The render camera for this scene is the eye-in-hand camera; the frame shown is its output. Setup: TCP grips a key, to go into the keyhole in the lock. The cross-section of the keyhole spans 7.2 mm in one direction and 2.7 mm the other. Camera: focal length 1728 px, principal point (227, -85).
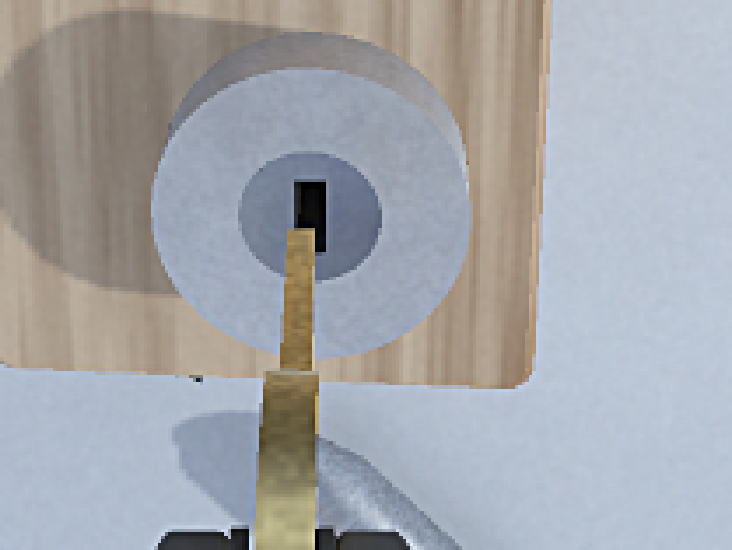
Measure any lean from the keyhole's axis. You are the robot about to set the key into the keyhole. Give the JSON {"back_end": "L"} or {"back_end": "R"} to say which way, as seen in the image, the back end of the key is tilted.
{"back_end": "R"}

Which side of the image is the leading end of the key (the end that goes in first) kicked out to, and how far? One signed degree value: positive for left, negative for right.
1.7°

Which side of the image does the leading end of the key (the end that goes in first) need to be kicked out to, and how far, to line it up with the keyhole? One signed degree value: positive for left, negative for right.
-1.7°

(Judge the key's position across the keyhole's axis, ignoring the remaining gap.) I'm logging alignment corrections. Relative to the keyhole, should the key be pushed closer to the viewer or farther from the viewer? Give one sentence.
It should be pushed farther from the viewer.
